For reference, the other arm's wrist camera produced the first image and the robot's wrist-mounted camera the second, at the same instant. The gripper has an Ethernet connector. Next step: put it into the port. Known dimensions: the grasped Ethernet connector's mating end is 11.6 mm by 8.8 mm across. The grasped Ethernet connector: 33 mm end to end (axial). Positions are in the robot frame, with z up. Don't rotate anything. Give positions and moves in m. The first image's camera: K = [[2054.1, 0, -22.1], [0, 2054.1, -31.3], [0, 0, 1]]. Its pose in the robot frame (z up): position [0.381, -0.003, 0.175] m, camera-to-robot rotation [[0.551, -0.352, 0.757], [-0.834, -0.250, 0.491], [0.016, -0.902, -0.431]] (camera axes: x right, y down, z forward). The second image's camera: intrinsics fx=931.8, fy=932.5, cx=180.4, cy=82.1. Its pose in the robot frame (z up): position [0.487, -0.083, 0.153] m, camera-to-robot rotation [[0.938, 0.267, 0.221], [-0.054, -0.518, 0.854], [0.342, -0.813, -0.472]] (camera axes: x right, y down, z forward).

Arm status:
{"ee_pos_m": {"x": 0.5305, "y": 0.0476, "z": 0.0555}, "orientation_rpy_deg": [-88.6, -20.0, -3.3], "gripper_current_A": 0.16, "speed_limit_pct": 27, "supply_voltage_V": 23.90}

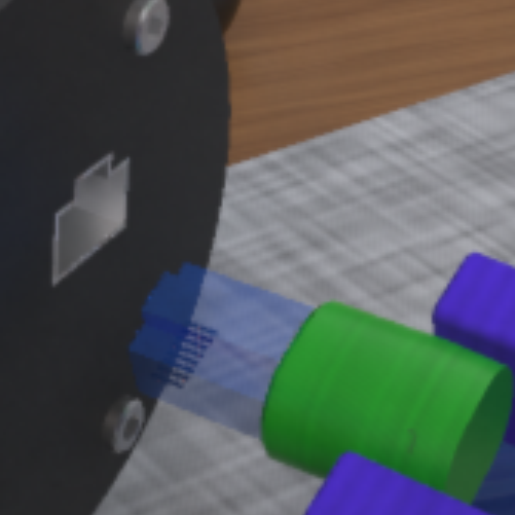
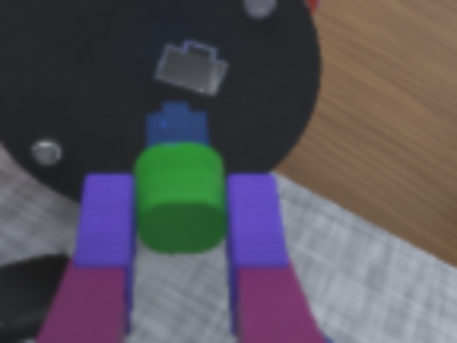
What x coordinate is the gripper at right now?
0.5305
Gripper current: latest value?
0.16 A
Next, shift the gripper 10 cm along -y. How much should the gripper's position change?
{"x": 0.0000, "y": -0.1000, "z": 0.0000}
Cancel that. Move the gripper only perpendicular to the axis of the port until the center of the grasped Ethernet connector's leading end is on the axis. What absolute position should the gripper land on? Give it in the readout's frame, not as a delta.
{"x": 0.5307, "y": 0.0476, "z": 0.0641}
